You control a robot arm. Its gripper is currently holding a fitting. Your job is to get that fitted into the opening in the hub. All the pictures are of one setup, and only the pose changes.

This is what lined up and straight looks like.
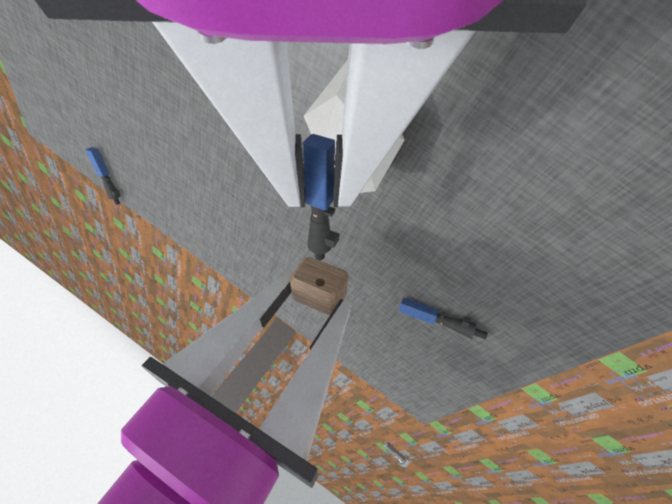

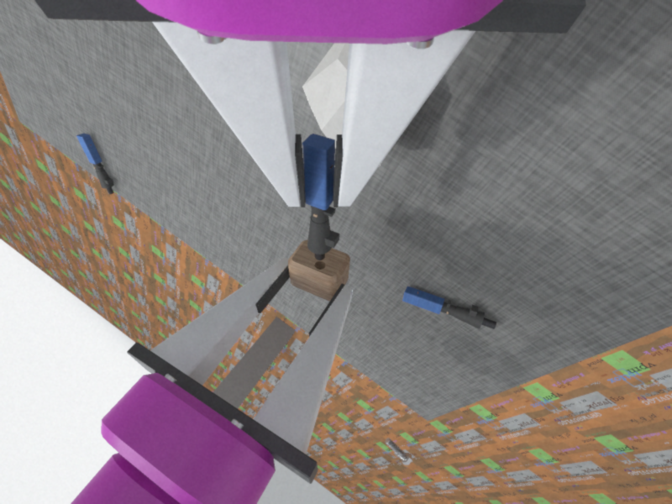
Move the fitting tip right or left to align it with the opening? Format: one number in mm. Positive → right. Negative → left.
+0.1
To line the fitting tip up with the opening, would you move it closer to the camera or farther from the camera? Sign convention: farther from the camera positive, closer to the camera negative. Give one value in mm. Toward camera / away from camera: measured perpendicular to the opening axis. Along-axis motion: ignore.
+0.1
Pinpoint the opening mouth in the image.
(320, 265)

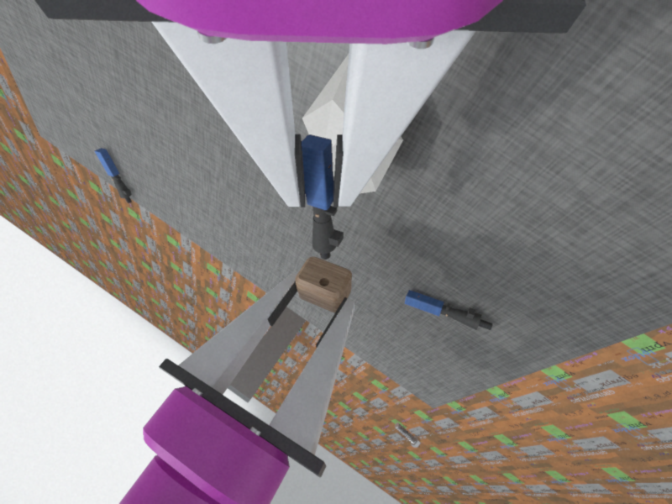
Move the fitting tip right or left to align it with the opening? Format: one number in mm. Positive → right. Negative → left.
-1.8
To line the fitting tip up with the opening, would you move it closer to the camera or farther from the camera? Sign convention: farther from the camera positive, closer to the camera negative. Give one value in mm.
+1.2
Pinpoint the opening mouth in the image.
(324, 282)

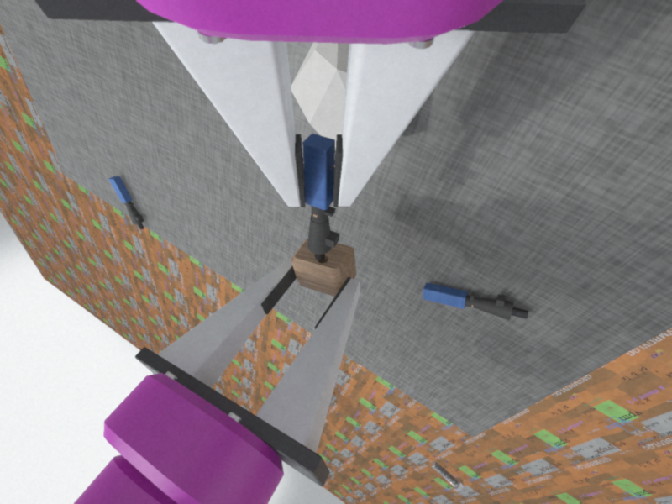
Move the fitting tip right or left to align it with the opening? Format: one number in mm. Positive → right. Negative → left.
+1.3
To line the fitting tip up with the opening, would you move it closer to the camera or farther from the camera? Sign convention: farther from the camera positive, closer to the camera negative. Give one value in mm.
-0.3
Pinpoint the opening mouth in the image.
(323, 259)
